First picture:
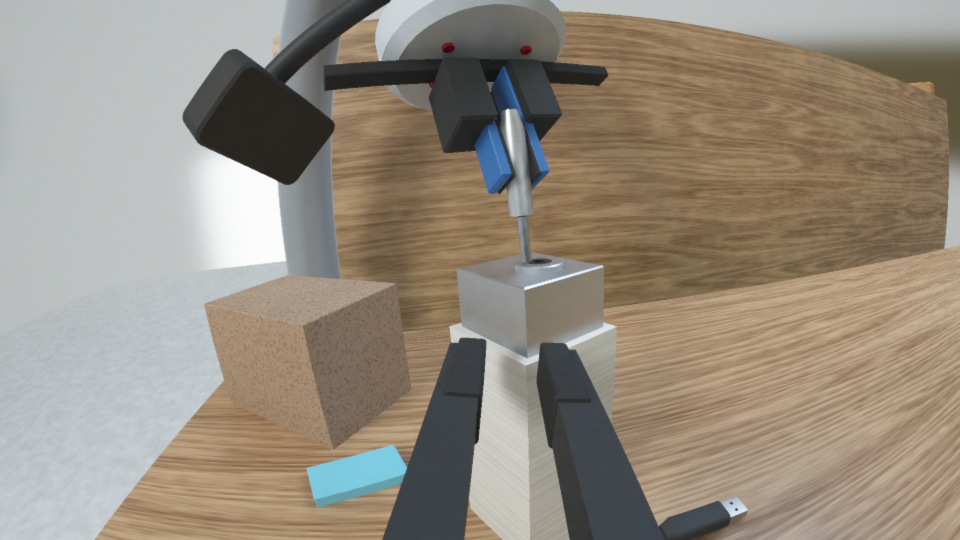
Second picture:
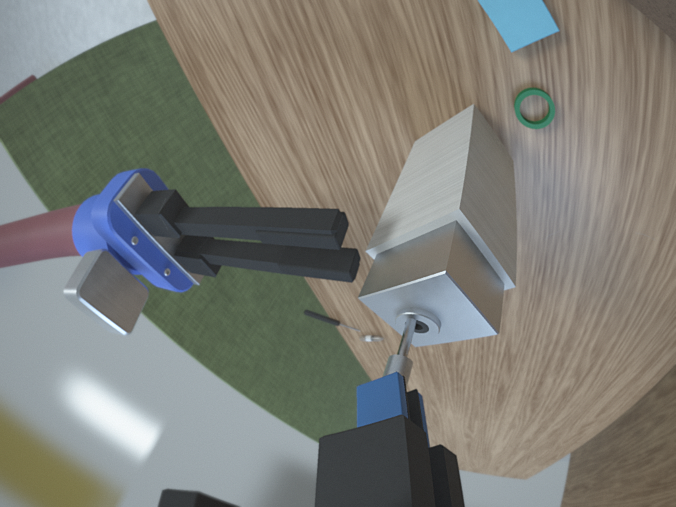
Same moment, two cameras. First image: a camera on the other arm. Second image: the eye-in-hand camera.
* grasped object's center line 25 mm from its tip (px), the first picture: (519, 196)
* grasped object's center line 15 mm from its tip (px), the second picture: (402, 353)
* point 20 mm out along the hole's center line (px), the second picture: (402, 371)

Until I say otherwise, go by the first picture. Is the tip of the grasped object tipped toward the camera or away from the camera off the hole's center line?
toward
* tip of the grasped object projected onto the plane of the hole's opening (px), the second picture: (412, 319)

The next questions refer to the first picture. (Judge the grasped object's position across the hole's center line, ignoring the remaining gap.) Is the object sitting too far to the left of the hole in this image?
Yes

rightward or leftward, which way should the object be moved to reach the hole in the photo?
rightward
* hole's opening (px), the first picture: (539, 261)

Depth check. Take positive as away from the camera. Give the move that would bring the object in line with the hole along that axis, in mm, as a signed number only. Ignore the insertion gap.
+2.2

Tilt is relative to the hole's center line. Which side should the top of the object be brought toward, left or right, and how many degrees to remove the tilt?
Right, 3°

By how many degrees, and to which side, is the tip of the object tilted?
3° to the right
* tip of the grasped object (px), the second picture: (411, 319)
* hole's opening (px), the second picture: (417, 326)
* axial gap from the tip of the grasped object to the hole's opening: 0.2 mm
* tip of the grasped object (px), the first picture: (526, 262)
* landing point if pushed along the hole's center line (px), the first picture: (526, 263)
